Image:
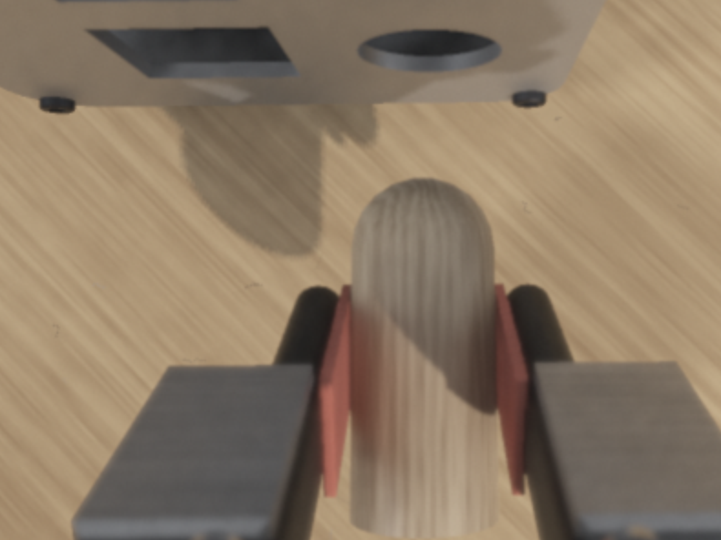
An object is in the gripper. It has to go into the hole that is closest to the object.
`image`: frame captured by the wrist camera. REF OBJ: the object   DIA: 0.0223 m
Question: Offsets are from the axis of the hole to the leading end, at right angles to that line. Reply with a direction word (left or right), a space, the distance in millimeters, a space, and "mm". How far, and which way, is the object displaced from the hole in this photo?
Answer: left 1 mm

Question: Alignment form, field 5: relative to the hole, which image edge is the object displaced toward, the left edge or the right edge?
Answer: Left edge

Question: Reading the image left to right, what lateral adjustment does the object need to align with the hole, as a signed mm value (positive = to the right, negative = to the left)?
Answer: +1 mm

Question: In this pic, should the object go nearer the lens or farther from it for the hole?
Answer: Nearer
